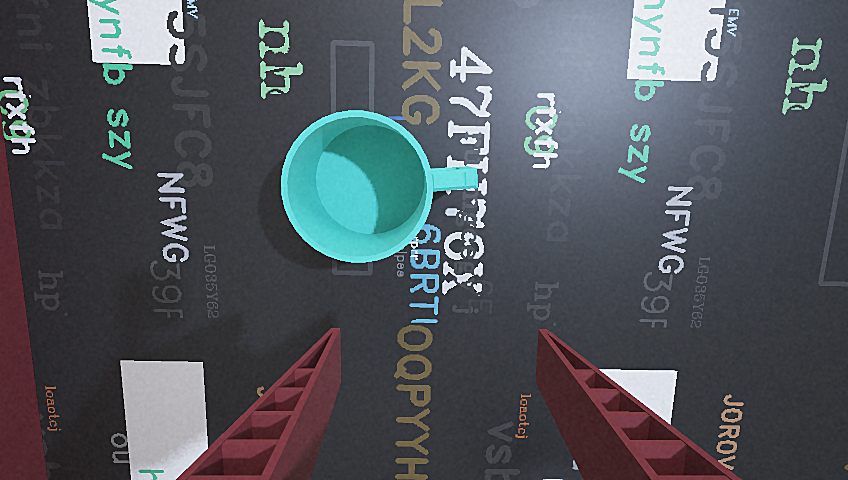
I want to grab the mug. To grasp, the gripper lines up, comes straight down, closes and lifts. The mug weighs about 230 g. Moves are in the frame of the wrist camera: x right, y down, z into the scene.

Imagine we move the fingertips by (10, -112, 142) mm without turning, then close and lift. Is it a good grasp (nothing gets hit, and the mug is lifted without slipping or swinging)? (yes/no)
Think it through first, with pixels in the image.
Open fingertips: (399, 111) and (498, 112)
Their height above the table: 64 mm
Way in: a finger hits the mug at (395, 124).
Answer: no

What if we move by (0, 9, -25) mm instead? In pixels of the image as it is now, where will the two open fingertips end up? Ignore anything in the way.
(323, 413) and (559, 414)

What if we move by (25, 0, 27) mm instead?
(423, 336) and (588, 337)

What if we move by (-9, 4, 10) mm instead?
(317, 360) and (501, 361)

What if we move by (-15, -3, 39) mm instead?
(319, 323) and (474, 324)

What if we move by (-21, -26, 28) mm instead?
(295, 264) and (460, 265)

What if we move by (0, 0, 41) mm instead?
(359, 329) and (512, 330)

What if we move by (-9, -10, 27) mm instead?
(329, 310) and (495, 311)

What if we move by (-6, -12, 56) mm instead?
(350, 294) and (492, 295)
